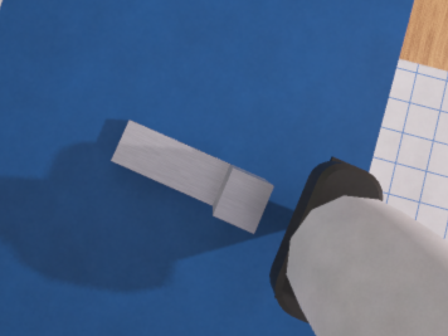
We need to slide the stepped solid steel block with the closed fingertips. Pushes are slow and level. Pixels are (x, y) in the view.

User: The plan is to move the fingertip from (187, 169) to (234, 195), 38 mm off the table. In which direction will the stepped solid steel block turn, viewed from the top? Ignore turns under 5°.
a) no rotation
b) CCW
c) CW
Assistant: a
